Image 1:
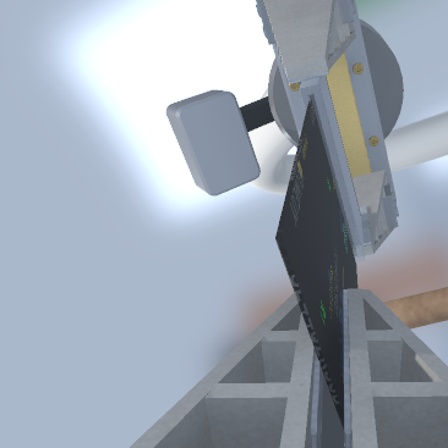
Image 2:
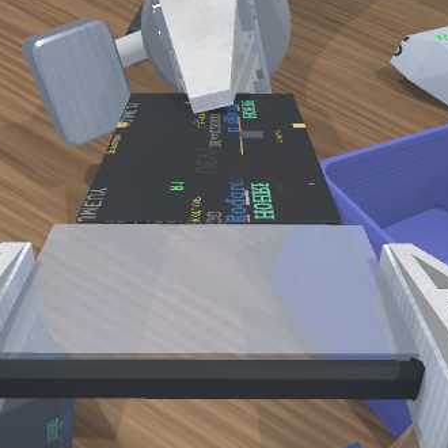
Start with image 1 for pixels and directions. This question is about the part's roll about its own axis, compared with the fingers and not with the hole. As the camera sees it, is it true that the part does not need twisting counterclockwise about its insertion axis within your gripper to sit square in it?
Yes
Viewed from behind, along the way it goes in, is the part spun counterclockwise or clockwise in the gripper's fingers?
counterclockwise
